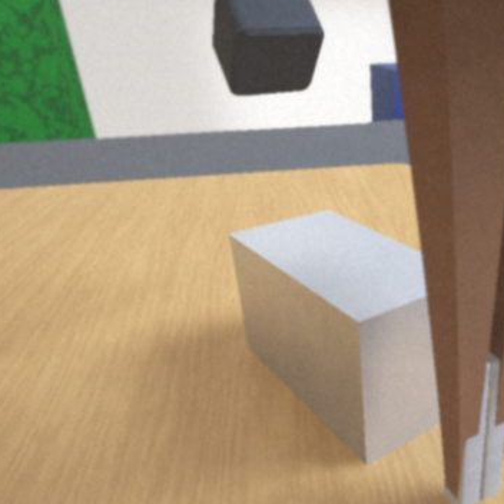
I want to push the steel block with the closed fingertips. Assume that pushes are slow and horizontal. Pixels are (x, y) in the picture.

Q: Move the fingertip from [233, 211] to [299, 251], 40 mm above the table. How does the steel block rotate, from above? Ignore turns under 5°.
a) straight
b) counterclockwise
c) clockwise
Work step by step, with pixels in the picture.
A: In the picture, it goes mostly right.
The center of mass is at [344, 318]. Projected to the push's height, it's at [341, 277].
The push's line passes through the center of mass.
Pushing right, through the center of mass, slides it with almost no turn.
Answer: a
